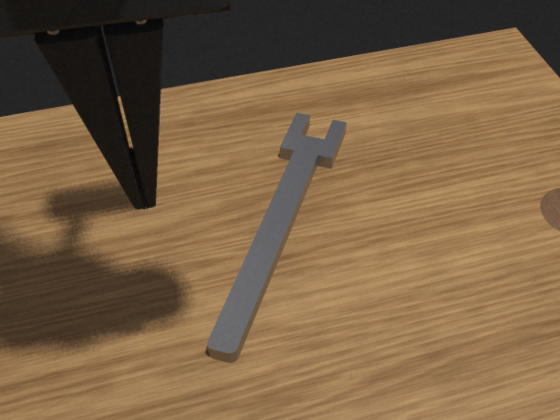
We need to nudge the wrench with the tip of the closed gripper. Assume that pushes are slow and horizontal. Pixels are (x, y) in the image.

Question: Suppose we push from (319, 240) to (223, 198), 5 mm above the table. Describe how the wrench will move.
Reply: It slides, and turns clockwise by about 30° (seen from above).
